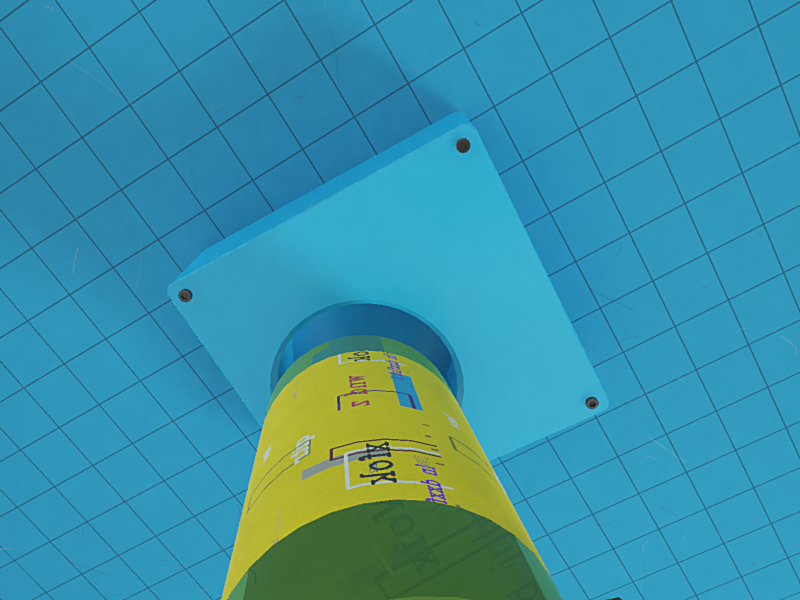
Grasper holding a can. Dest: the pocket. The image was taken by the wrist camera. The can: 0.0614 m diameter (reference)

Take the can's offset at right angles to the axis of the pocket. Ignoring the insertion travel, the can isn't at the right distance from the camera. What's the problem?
It's too far from the camera.
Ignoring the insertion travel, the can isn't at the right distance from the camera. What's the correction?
Bring it closer to the camera.
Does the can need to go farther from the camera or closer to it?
Closer to the camera, by 5 mm.
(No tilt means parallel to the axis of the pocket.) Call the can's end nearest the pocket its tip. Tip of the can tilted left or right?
Left
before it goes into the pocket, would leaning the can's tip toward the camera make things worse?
no
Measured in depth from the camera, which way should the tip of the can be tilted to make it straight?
Toward the camera
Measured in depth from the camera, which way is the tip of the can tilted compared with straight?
Away from the camera
